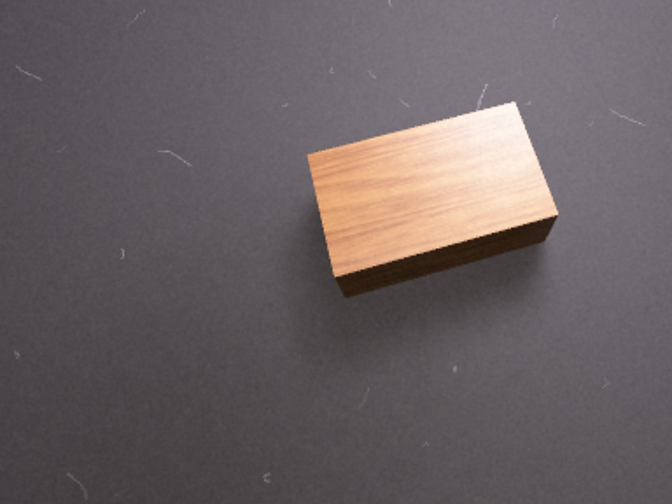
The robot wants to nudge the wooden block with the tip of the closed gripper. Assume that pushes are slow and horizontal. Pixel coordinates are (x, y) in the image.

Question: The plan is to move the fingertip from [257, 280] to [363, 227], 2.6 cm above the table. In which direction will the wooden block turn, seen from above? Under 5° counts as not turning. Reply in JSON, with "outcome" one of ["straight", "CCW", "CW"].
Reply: {"outcome": "straight"}
